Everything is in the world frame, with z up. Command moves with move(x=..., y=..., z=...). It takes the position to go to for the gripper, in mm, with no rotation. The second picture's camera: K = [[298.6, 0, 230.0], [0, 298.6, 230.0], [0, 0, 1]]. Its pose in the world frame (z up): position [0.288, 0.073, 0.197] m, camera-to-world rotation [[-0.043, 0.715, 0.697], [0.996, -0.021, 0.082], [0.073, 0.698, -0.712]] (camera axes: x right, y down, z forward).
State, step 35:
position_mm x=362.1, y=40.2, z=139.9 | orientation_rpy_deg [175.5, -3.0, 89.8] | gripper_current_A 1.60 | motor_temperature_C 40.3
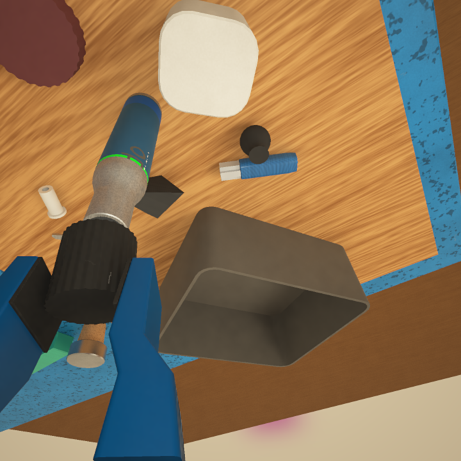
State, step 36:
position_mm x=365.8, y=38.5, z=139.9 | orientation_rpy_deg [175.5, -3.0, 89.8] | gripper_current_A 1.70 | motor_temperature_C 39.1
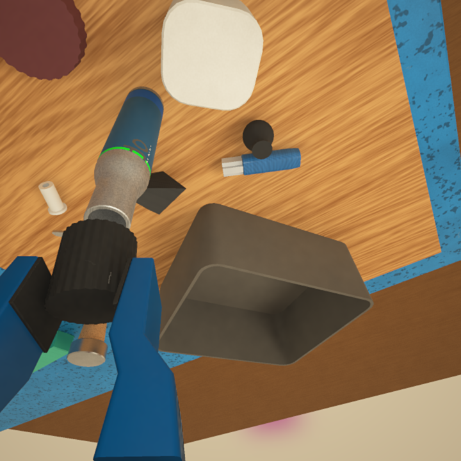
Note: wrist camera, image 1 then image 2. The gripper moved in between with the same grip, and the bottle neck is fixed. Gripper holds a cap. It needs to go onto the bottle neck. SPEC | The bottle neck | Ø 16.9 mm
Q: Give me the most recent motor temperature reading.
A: 39.1 C

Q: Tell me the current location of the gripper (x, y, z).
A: x=365.8, y=38.5, z=139.9

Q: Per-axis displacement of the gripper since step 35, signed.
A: x=3.7, y=-1.7, z=0.0
